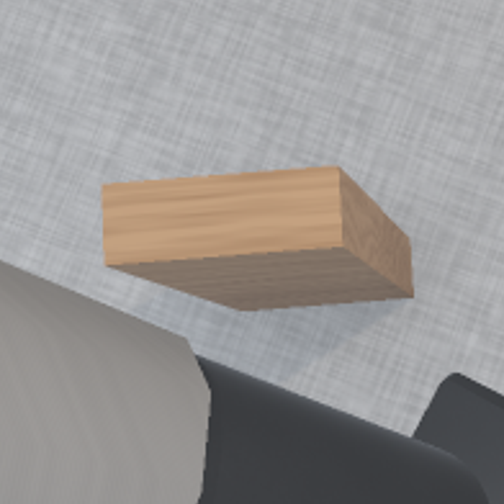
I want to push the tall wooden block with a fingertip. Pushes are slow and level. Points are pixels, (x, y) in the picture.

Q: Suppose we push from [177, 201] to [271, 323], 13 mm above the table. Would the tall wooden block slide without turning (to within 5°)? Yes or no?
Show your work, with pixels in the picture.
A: In the picture, it goes mostly down.
The center of mass is at [282, 249]. Projected to the push's height, it's at [315, 269].
The push's line passes left of the center of mass.
Pushing down, left of the center of mass, turns it counterclockwise.
Answer: No
